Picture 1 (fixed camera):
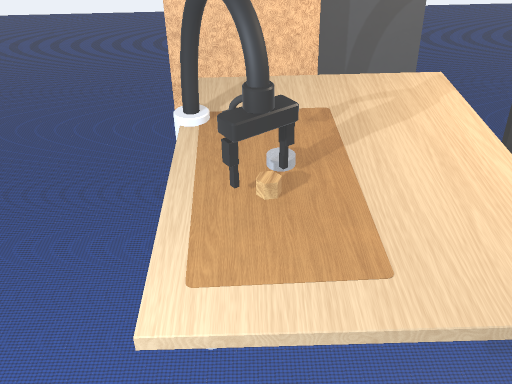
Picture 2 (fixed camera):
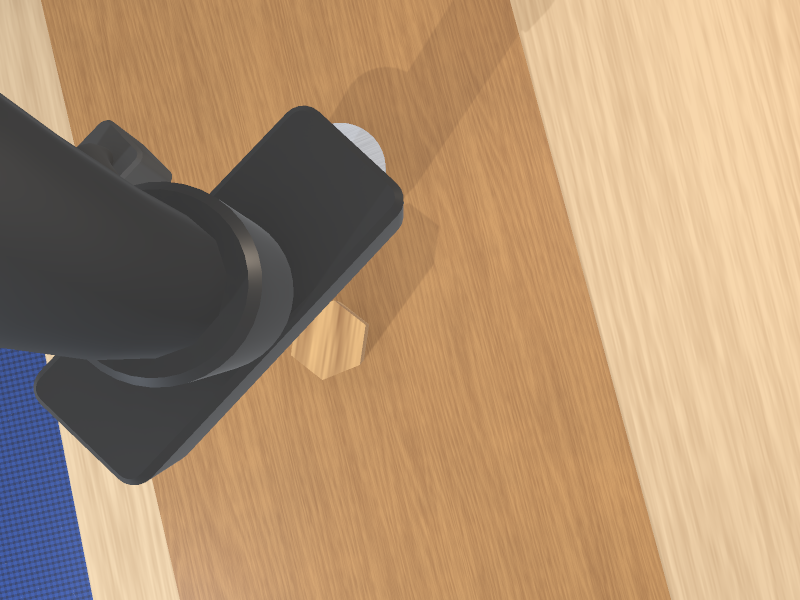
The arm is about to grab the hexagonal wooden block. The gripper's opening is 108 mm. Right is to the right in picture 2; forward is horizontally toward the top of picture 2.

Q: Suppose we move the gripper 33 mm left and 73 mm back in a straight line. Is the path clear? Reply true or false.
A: false
